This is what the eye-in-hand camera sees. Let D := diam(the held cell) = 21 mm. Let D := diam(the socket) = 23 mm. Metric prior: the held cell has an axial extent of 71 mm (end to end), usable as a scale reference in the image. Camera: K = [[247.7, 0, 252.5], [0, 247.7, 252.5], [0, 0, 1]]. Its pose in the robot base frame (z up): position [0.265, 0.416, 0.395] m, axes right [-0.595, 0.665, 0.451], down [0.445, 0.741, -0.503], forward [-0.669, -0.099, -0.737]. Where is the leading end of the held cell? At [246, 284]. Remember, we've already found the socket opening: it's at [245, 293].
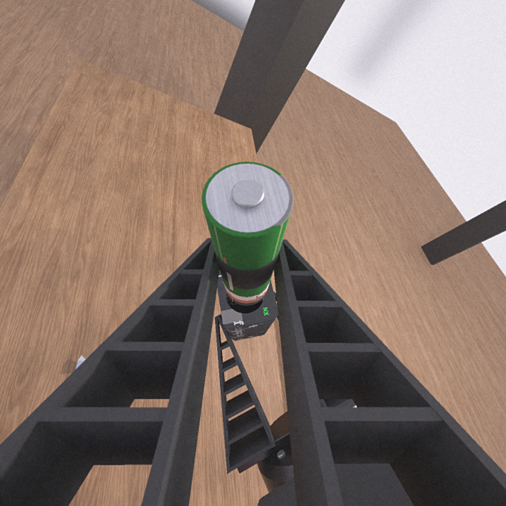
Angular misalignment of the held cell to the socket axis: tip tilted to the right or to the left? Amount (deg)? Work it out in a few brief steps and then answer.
Tip at [246, 284]
50 mm back along its center line: [247, 236]
If it were straight, that would be at [247, 236]
The difference has a component of 0.1 px to the left
At about 3.32 px/mm, that's 0.1 / 3.32 = 0.0 mm
Its rear end leans asin(0.0 / 50) = 0° that way
=> 0 deg

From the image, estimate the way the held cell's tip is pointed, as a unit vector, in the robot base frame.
[-0.42, 0.19, -0.89]

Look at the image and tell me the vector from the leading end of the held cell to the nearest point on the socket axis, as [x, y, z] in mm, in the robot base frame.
[-1.1, -2.2, 0.0]

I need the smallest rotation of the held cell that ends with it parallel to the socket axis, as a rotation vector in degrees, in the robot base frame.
[0, 0, 0]

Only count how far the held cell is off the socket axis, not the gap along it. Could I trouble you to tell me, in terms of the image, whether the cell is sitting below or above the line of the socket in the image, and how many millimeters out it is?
Below, 2.3 mm

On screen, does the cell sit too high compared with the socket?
No

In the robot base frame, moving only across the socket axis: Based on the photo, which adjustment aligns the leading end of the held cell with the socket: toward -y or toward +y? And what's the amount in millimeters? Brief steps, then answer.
Move to the right ≈ -0.8 mm, along [-0.61, 0.67, 0.43]
Move toward the bottom of the picture ≈ -2.3 mm, along [0.68, 0.72, -0.16]
y: -0.8 × 0.67 + -2.3 × 0.72 = -2.2 mm
=> -y, 2.2 mm

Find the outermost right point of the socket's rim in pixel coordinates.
[264, 294]

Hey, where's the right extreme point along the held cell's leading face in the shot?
[268, 284]

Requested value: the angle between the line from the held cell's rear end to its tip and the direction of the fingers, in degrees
61 deg

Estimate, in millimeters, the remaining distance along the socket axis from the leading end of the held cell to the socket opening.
Unclear from nearly end-on: about 21 to 37 mm. A side view would settle it.

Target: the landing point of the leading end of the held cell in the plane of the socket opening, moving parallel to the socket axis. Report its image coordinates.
[246, 297]
